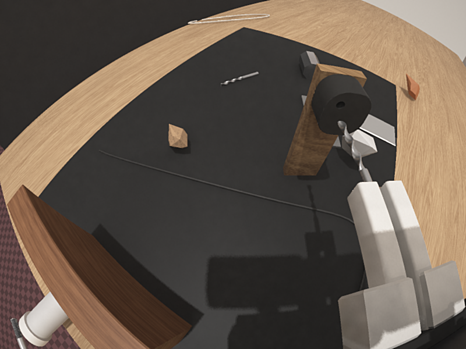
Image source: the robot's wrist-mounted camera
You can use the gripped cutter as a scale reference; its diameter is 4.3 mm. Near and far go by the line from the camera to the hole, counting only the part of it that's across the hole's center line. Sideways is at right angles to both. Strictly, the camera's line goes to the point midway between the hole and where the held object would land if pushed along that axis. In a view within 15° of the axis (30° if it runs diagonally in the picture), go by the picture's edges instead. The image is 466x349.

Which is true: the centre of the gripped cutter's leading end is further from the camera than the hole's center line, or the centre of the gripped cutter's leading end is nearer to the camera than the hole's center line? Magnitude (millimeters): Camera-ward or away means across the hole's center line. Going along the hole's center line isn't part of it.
3.8 mm further

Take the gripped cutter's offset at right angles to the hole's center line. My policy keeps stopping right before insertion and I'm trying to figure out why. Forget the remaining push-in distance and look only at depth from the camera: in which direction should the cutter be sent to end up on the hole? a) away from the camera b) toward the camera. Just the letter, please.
b

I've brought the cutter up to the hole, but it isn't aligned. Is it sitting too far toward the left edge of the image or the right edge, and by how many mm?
The left edge, 3.8 mm

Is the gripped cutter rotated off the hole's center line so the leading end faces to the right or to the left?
Left

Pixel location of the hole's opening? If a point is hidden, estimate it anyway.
(340,105)

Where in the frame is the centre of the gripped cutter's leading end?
(340,122)

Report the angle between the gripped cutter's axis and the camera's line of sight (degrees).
47

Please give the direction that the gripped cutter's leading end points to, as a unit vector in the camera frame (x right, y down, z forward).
[-0.03, -0.81, 0.58]

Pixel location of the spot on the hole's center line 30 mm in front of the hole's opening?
(360,148)

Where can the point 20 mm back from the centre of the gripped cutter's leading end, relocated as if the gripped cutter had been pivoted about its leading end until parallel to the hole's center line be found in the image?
(353,151)

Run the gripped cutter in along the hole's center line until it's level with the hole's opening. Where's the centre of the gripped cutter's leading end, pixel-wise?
(336,112)

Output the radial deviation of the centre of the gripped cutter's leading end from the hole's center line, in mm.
5.4
